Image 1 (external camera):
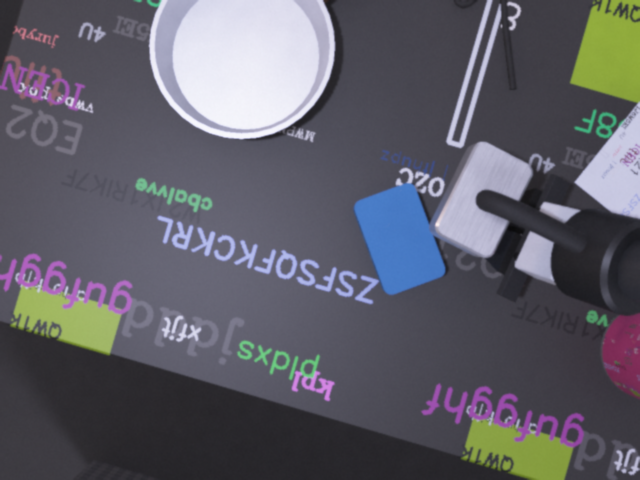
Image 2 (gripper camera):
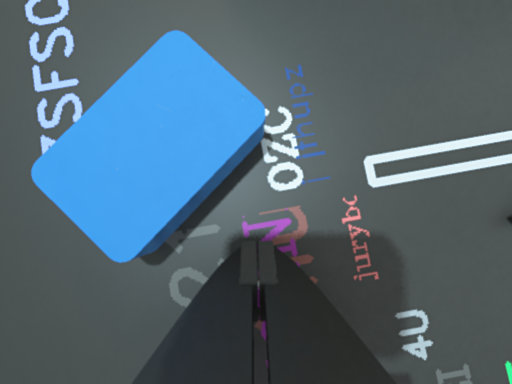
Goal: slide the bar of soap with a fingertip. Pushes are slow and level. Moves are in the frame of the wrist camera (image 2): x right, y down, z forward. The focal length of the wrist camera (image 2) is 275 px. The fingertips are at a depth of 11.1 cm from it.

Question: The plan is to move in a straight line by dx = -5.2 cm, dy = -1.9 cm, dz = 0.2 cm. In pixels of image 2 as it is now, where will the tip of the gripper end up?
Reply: (131, 211)

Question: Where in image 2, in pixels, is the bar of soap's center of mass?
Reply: (160, 149)

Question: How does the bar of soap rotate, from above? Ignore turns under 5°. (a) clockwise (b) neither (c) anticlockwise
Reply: a
